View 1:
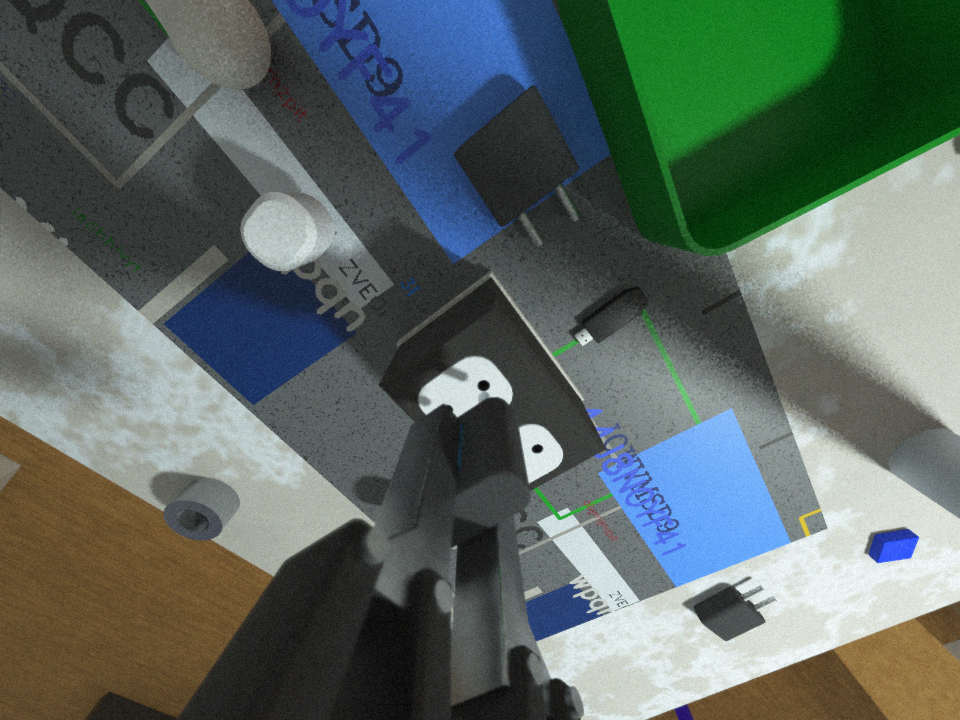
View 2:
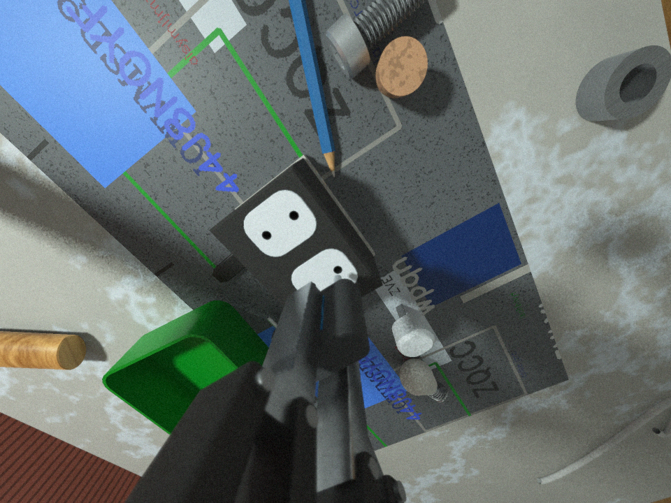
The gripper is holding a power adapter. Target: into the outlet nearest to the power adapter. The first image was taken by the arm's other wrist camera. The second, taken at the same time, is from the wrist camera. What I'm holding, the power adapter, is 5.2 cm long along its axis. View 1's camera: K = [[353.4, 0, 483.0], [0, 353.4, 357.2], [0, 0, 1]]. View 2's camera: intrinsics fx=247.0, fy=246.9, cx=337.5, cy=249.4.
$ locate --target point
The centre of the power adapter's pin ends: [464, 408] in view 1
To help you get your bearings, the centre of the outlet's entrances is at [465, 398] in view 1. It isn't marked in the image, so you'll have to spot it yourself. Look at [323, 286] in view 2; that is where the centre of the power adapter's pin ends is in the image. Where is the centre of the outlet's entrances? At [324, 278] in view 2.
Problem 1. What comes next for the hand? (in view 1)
It's lined up and straight, so slide it straight in.
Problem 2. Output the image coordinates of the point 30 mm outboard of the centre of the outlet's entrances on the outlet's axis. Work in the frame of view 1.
[461, 444]
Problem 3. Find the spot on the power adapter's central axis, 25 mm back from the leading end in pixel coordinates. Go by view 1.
[461, 450]
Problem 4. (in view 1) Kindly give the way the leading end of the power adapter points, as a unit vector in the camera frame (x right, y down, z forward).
[-0.01, -0.41, 0.91]
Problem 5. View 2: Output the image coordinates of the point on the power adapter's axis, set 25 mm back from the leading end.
[321, 315]
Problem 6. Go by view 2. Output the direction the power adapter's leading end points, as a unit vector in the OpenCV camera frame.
[-0.01, -0.41, 0.91]
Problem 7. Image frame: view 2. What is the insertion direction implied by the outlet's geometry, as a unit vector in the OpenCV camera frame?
[-0.01, -0.41, 0.91]
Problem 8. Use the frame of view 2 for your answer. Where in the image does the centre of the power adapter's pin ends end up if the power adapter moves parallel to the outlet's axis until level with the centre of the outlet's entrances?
[324, 278]
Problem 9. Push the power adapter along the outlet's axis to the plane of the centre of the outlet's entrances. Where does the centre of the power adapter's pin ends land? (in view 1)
[465, 397]
